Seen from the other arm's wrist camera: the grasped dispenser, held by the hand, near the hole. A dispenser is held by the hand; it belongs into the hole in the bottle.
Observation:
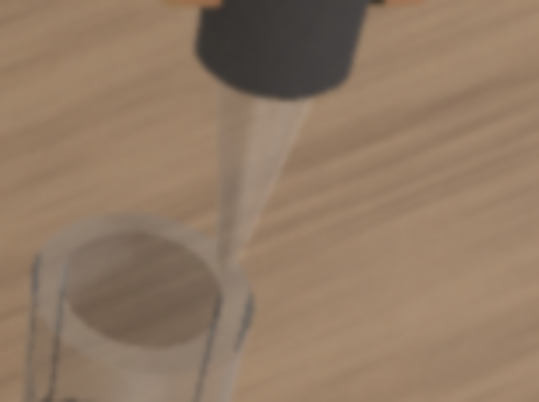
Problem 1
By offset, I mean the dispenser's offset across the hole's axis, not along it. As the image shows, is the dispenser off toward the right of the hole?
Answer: Yes
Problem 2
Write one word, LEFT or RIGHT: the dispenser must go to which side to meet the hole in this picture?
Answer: LEFT
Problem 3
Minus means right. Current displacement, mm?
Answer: -7.4 mm
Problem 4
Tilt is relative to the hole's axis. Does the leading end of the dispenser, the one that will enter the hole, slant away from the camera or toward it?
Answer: toward
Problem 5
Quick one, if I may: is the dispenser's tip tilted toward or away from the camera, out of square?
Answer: Toward
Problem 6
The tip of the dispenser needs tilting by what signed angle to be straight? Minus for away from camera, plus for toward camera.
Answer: -2.9°
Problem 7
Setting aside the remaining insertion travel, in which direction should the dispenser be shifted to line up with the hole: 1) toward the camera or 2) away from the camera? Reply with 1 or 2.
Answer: 1
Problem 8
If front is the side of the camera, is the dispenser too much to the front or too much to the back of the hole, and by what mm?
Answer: Too much to the back, 4.1 mm.
